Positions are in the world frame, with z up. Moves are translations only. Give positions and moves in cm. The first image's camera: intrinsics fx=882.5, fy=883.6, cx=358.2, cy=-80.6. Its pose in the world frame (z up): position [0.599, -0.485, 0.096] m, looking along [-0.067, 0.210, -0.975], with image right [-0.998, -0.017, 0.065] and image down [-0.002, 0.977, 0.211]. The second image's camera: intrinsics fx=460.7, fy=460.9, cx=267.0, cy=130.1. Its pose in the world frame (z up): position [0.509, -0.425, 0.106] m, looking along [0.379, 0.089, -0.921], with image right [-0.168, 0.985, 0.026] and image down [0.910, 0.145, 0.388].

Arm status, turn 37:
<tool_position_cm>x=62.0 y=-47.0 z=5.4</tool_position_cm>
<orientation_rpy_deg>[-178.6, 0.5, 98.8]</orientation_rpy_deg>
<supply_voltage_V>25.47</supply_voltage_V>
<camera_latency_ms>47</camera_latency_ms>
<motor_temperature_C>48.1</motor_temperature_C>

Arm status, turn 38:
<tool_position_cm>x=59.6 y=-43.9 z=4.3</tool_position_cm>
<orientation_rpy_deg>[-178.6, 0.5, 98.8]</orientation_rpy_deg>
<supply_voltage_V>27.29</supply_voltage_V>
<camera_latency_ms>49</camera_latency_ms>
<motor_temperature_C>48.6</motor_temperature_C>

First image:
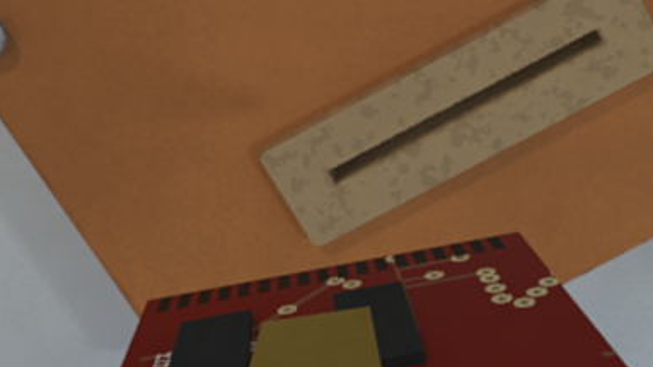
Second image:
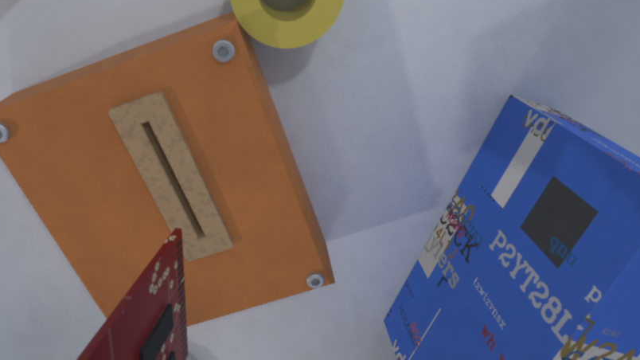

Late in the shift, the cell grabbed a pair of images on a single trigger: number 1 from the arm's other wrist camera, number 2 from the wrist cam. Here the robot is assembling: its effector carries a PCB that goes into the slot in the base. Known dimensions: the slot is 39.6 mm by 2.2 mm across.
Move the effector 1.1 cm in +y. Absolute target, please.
x=59.6 y=-42.8 z=4.3
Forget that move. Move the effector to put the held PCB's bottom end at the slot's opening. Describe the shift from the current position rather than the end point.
x=-1.8 y=-0.7 z=-2.4
